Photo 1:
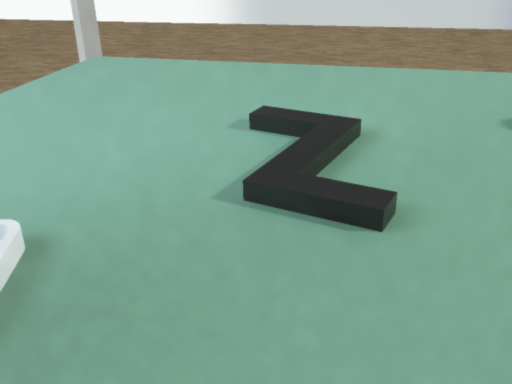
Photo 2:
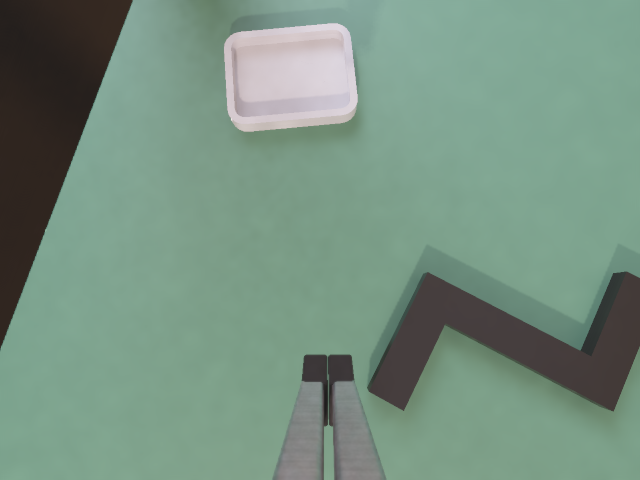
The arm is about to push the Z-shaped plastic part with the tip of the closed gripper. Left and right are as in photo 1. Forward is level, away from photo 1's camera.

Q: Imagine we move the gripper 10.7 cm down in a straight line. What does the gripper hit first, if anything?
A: Nothing
